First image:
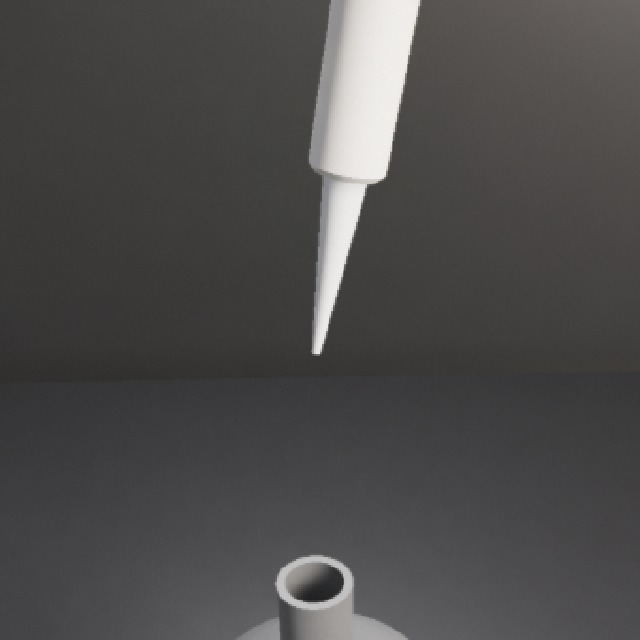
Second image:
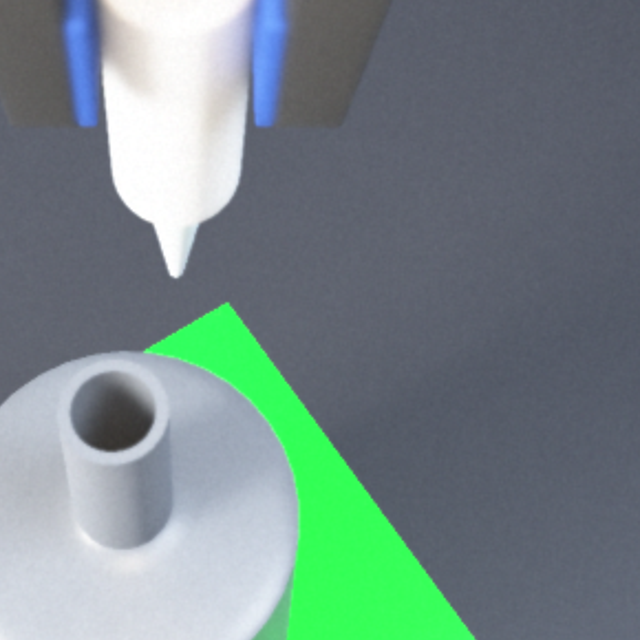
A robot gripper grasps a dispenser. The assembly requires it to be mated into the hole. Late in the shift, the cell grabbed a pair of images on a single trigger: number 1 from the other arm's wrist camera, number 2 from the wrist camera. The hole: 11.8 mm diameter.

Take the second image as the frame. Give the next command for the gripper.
Tilt the dispenser's rear end 11.5 degrees away from the camera, pivoting on its tip. Shift the dispenser 9.1 mm left and 5.1 mm away from the camera. Then push it straight in.
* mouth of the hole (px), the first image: [314, 582]
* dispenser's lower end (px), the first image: [315, 352]
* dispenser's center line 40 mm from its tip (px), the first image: [358, 100]
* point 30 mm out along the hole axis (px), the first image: [308, 456]
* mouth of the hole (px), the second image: [113, 410]
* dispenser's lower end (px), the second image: [176, 270]
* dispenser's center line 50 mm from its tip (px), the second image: [176, 75]
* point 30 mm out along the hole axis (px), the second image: [100, 301]
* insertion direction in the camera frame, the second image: [0.02, 0.66, 0.76]
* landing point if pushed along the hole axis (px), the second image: [182, 440]
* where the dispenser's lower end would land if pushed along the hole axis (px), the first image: [322, 547]

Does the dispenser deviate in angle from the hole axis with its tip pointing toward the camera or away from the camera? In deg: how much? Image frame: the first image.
toward, 3.8 degrees

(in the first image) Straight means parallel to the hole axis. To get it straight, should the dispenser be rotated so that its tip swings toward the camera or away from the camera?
Away from the camera
